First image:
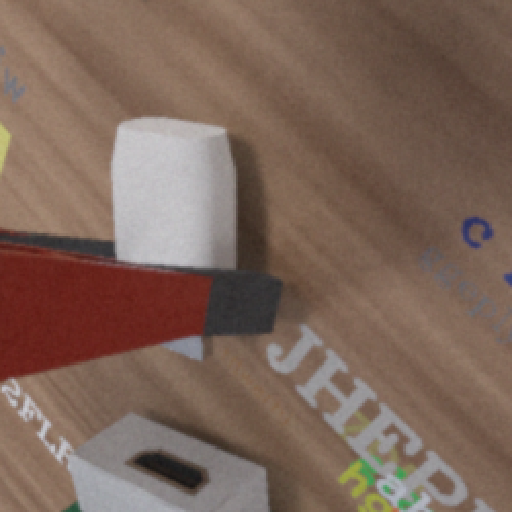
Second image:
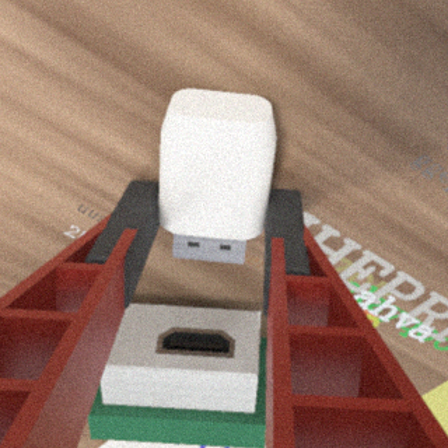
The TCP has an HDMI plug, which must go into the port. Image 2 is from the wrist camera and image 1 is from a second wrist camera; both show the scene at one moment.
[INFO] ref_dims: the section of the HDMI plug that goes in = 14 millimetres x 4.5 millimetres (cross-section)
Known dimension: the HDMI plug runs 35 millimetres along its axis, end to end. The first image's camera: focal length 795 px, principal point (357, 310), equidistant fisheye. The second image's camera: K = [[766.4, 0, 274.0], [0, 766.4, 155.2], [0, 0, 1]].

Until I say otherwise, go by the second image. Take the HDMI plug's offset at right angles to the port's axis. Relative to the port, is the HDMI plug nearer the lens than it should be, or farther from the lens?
Farther
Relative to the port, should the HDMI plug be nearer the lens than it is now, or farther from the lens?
Nearer
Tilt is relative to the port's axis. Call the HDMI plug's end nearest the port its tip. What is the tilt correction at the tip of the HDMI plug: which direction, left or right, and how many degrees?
Right, 2°
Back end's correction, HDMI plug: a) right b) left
b
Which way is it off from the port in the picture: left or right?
Right
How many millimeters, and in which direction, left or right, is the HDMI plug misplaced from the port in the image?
2.3 mm, right
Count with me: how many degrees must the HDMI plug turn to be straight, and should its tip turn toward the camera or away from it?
2 degrees, away from the camera.
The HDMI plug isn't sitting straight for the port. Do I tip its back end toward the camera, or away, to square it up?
Toward
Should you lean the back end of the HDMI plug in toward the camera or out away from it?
toward
